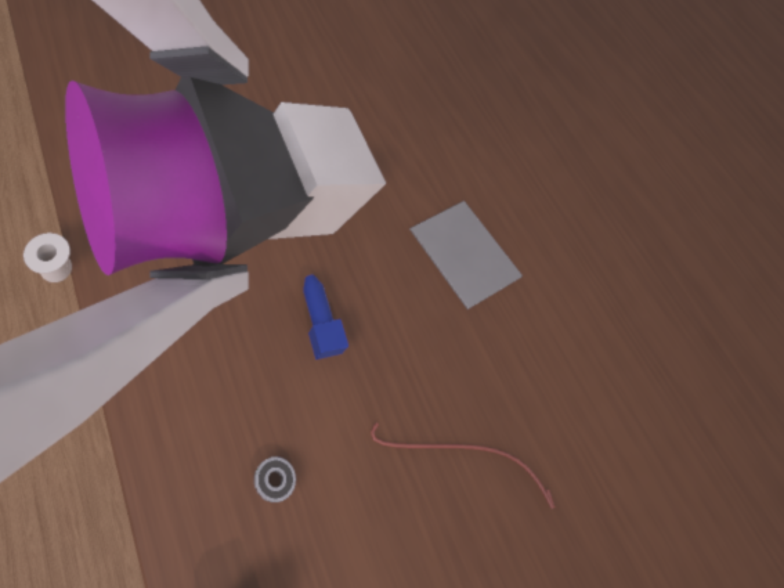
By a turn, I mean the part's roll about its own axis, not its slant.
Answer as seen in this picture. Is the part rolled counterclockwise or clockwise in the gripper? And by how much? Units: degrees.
31° counterclockwise
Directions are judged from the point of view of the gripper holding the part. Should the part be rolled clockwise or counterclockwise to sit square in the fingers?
Clockwise
